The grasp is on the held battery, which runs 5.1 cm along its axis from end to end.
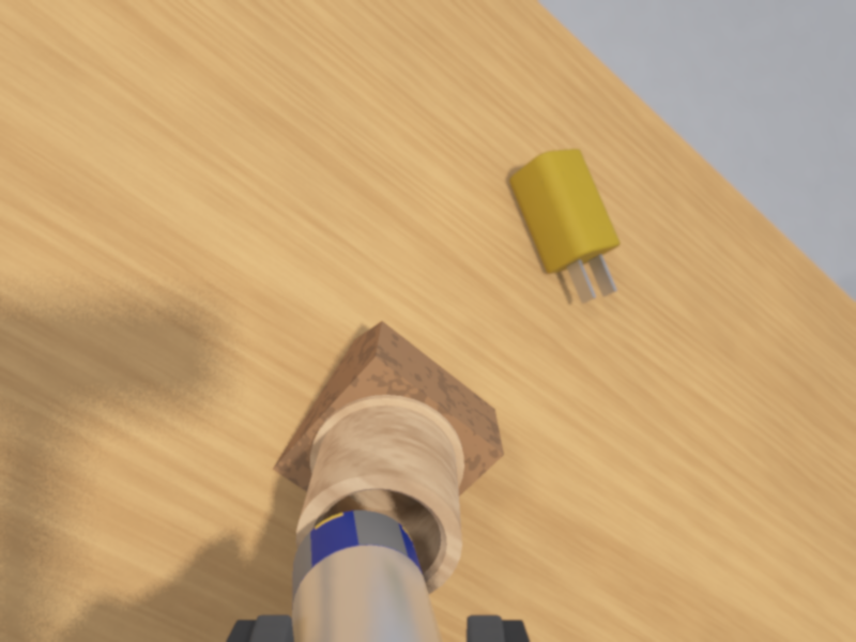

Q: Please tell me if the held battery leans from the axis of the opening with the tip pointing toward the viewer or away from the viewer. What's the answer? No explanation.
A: away
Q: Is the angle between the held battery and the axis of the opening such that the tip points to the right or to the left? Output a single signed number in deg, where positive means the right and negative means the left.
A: -11
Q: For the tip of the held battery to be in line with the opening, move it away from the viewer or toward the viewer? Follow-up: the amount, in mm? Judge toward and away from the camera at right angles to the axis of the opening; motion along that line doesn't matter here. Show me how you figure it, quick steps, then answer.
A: Tip at (355,563), opening at (379,544)
Gap along the axis ≈ 3.0 mm
Pushed straight in, it lands at (356,553)
Its miss has a component of 11.5 px away from the viewer
Scale that way ≈ 3.62 px/mm
Offset = 11.5 / 3.62 = 3.2 mm
Final answer: 3.2 mm toward
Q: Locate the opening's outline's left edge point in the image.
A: (317,537)
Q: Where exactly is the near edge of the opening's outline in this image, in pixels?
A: (385,493)
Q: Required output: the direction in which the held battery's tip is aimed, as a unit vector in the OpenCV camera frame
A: [-0.21, -0.25, 0.94]
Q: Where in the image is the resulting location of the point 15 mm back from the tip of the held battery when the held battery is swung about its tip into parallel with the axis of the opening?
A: (346,621)
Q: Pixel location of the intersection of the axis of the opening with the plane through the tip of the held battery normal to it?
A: (378,554)
